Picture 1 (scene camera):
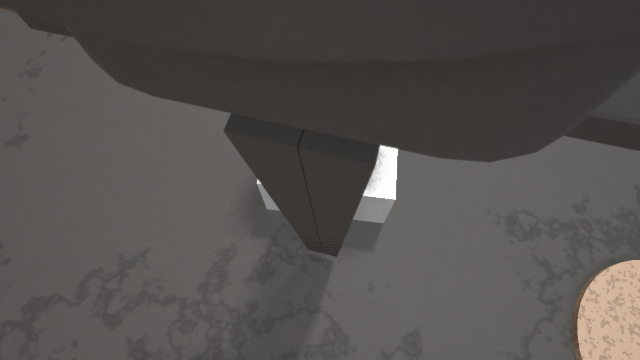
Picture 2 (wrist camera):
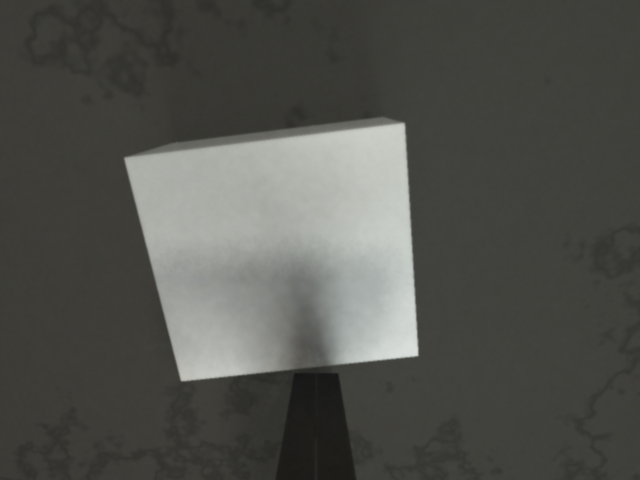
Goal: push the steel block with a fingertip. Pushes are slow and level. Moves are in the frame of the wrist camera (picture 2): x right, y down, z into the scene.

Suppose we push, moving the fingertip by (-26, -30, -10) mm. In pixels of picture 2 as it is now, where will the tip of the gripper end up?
(229, 292)

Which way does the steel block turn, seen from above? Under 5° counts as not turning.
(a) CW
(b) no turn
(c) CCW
a
